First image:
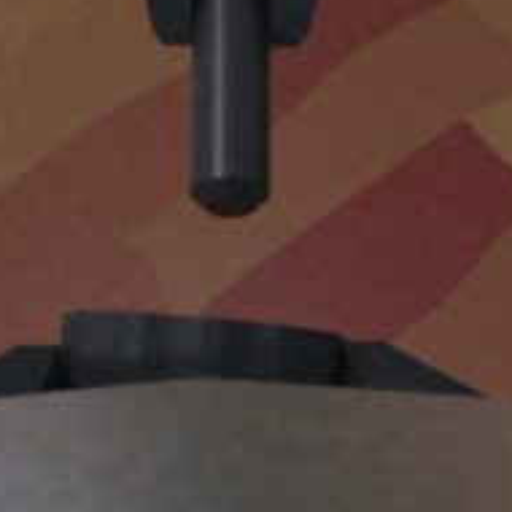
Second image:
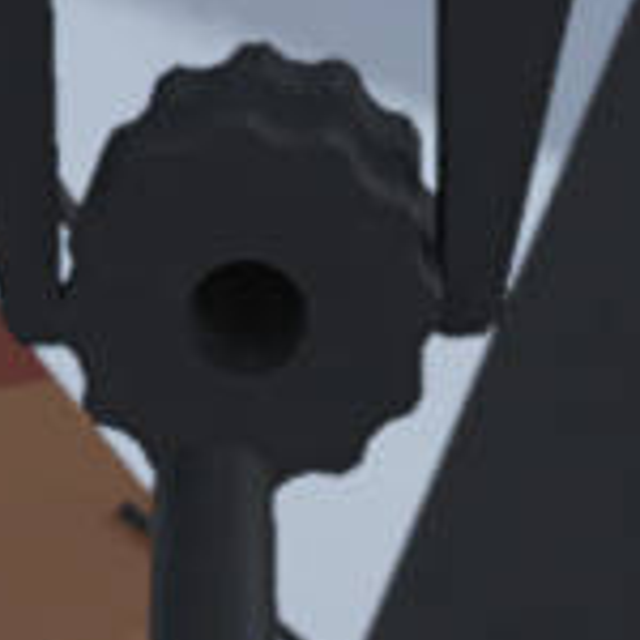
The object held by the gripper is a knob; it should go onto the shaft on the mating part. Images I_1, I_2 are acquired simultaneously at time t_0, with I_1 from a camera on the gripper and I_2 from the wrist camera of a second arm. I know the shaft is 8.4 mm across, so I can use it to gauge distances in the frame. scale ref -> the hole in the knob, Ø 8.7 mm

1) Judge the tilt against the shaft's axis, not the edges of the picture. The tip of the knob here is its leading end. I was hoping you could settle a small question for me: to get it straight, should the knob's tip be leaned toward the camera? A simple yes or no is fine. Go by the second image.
No
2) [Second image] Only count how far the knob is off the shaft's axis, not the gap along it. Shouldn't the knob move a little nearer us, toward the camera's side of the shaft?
No
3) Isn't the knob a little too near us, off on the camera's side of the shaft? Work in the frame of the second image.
Yes
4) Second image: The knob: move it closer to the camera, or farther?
Farther
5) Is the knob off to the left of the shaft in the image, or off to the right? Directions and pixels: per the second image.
It's off to the right.
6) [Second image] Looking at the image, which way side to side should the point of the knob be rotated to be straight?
Right
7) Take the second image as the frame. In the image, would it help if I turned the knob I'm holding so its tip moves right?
Yes
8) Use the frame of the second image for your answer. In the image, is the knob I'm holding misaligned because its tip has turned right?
No
